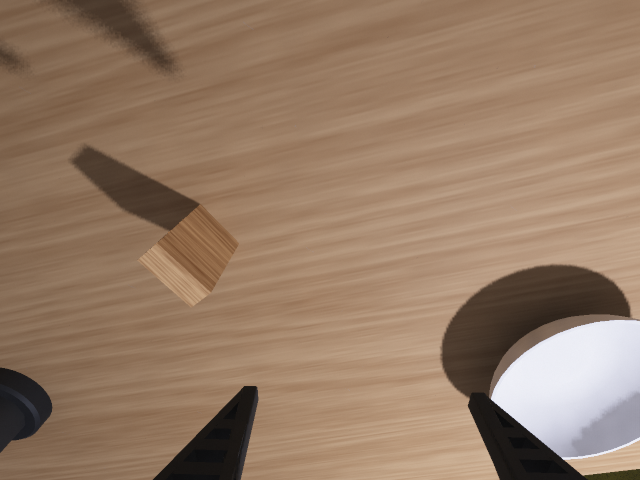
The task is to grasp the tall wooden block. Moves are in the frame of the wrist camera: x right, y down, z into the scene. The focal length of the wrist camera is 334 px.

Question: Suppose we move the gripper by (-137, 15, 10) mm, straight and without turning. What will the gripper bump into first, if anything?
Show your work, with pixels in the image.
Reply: Path of the gripper's tip: (363, 395) to (8, 423)
Height above the table: 170 mm to 170 mm
Nothing is in the way.
Answer: Nothing
